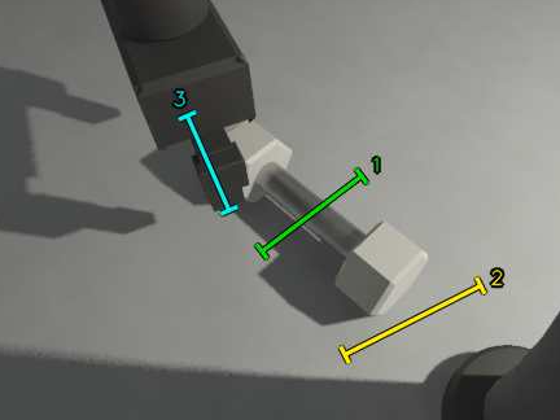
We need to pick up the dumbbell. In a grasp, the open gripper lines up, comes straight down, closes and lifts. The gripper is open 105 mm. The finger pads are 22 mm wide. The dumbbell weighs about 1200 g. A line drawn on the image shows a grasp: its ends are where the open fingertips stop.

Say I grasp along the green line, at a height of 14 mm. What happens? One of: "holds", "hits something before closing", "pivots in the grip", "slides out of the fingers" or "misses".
holds
